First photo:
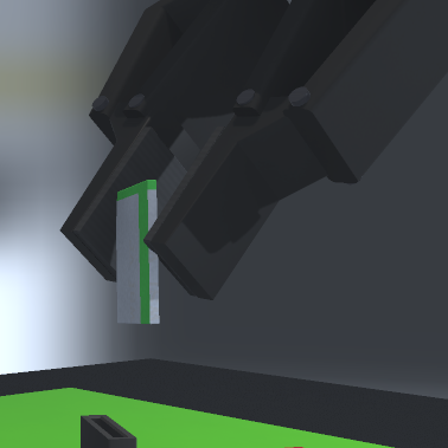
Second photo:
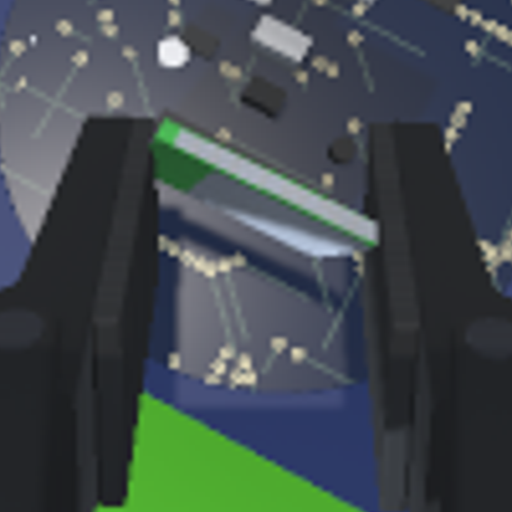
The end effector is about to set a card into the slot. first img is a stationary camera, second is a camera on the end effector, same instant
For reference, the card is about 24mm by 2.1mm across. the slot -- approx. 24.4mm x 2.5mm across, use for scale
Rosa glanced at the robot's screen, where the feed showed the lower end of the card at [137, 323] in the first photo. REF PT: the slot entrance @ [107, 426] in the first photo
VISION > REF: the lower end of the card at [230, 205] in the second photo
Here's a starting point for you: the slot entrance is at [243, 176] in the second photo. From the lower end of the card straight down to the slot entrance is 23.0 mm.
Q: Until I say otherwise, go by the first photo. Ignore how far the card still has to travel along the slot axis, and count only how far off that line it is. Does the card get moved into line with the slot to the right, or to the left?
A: left

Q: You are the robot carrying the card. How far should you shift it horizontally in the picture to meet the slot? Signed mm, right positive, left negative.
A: -6.9 mm

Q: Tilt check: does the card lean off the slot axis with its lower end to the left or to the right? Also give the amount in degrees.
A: 1° right

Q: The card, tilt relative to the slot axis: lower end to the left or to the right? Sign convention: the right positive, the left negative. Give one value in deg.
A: +1

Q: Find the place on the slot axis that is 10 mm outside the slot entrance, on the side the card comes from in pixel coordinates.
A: [107, 381]

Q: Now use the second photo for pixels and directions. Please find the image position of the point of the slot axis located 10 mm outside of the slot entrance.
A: [249, 166]

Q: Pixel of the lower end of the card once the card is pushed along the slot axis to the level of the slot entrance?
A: [220, 224]

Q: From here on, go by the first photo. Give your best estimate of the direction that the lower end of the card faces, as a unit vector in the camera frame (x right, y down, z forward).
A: [0.01, 0.99, -0.14]

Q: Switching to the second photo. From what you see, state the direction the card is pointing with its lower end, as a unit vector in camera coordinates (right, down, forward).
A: [-0.17, 0.23, 0.96]

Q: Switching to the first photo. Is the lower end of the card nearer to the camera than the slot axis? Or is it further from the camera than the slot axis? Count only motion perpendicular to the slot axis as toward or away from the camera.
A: further

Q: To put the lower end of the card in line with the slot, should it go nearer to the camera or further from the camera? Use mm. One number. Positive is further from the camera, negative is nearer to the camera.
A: -2.0

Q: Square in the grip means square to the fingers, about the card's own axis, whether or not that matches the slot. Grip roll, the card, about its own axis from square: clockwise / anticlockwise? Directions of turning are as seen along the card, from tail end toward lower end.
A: clockwise

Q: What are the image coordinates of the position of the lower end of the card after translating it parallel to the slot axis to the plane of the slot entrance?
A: [137, 424]

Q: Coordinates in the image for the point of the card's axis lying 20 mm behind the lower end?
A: [135, 237]

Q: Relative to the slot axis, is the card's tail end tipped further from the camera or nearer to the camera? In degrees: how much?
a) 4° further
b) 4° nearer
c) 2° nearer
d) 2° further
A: a

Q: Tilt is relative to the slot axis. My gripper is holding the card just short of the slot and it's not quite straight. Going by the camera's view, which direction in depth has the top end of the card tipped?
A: Away from the camera
